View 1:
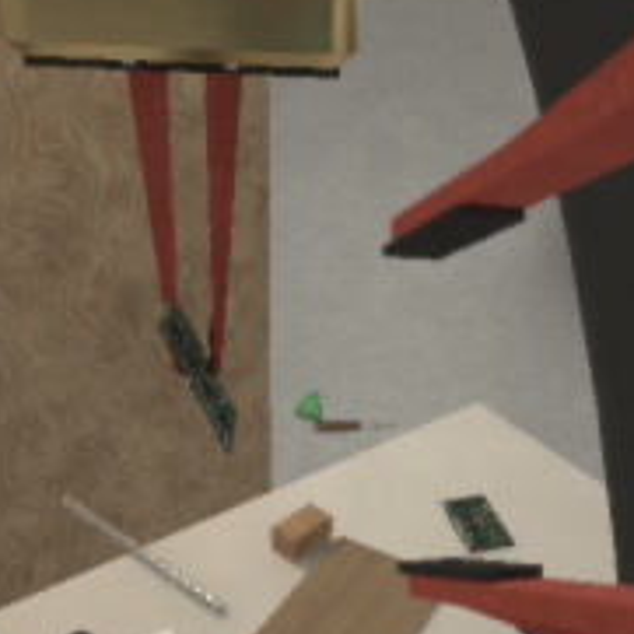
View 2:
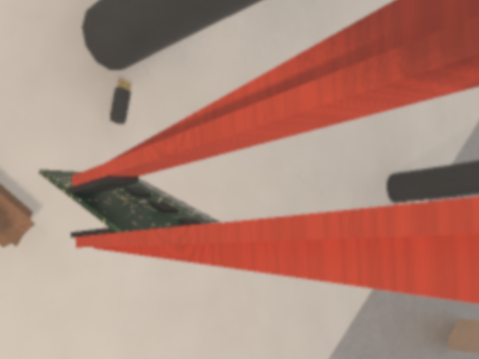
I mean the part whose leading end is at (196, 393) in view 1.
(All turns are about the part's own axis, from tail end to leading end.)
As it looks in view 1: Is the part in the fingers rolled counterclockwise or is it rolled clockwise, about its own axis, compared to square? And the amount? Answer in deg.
counterclockwise, 24.6°

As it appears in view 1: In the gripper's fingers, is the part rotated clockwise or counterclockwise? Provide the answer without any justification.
counterclockwise
